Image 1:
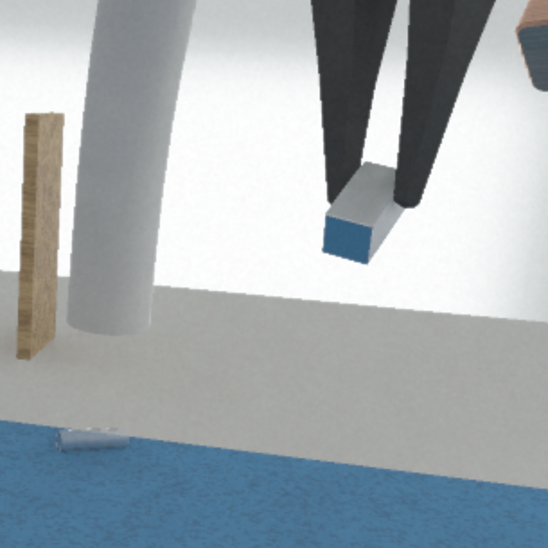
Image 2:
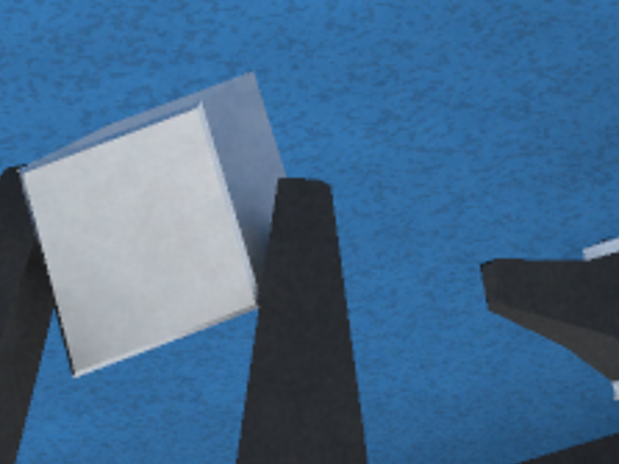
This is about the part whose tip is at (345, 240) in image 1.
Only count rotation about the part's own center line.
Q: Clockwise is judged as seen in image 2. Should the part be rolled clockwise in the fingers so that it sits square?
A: yes
